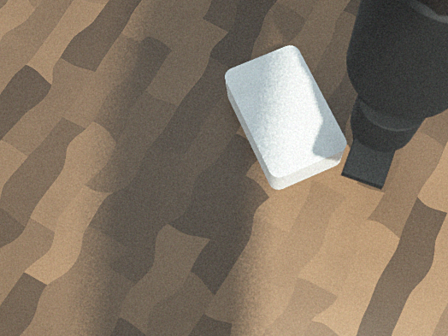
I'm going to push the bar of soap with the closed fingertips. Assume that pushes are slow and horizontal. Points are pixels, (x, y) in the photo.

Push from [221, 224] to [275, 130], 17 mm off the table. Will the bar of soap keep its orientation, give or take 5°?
No.
